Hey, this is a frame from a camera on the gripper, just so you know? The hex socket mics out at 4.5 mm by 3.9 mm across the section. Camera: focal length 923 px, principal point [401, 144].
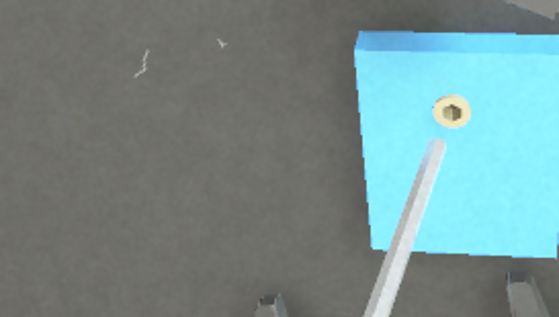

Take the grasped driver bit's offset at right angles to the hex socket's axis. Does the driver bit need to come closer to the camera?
No.
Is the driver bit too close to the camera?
Yes.
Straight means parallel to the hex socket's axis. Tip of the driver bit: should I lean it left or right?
Left.
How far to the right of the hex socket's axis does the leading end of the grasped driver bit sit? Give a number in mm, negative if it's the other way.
-2.0
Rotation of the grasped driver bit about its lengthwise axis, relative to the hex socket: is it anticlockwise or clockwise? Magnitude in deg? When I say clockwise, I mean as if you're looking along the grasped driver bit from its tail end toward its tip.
Unclear from this view: somewhere between 9° clockwise and 23° anticlockwise. A closer look or another angle would help.
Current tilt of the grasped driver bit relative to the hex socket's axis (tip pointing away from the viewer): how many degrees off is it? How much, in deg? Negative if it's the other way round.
-1
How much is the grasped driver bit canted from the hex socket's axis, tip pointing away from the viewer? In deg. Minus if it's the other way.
-1
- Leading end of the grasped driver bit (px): [437, 144]
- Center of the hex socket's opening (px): [451, 113]
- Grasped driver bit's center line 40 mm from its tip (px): [381, 301]
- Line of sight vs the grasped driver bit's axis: 40°
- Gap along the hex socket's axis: 16.1 mm
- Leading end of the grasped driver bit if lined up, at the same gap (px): [446, 163]
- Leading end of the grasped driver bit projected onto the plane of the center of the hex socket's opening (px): [444, 95]
